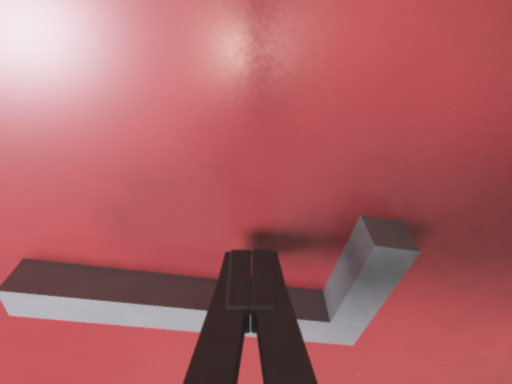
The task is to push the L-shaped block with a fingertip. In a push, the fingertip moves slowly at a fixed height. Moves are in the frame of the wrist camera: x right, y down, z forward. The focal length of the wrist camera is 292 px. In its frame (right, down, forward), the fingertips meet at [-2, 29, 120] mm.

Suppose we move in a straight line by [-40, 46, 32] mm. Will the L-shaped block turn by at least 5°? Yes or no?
Yes
